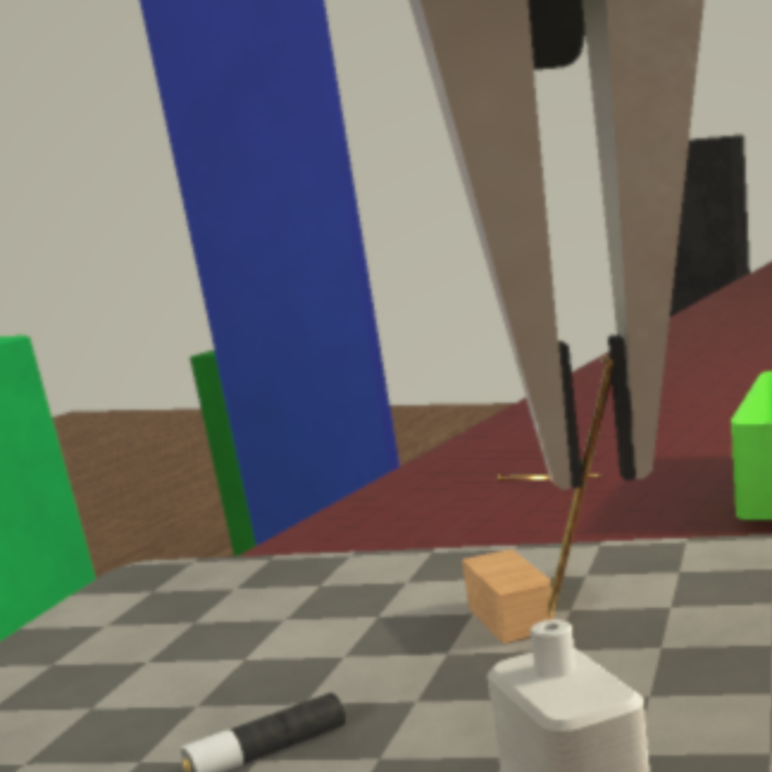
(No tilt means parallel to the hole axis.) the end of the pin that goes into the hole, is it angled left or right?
left

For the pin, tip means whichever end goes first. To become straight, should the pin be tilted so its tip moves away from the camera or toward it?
It should be tilted so its tip moves away from the camera.
